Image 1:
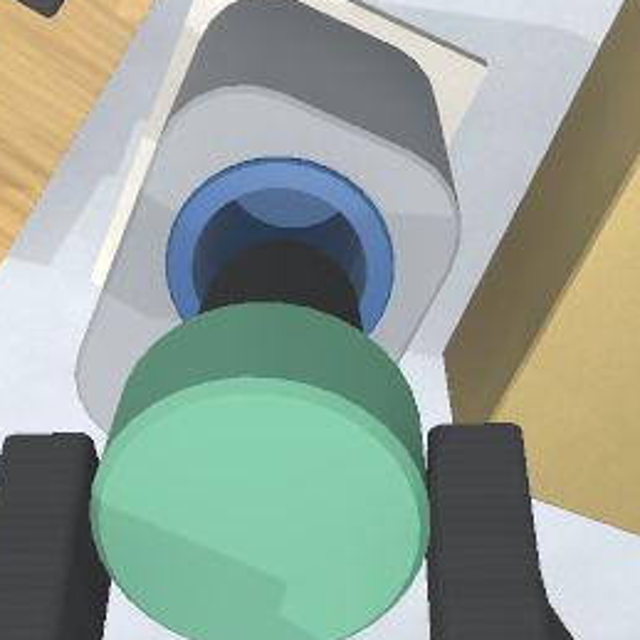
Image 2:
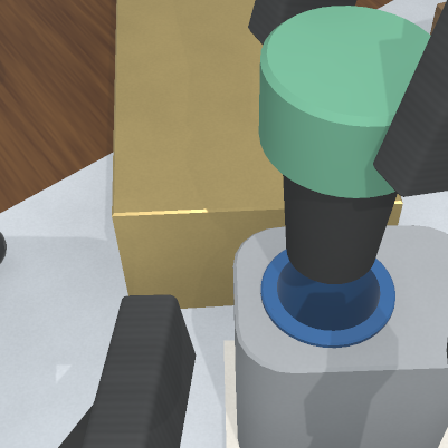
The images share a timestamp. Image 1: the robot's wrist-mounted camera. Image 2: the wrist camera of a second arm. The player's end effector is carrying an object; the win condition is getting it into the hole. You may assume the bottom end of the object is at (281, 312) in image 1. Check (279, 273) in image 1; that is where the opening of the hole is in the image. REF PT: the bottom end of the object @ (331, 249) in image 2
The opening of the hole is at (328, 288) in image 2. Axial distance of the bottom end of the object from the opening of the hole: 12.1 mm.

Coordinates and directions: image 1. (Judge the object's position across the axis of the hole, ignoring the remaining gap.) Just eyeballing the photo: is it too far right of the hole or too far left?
It's too far right.
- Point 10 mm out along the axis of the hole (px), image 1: (275, 306)
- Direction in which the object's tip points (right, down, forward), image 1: [0.05, -0.56, 0.82]
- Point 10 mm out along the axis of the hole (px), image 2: (333, 258)
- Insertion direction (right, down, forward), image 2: [-0.09, 0.57, 0.81]
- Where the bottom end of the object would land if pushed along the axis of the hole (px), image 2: (326, 286)
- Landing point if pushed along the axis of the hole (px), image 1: (285, 271)
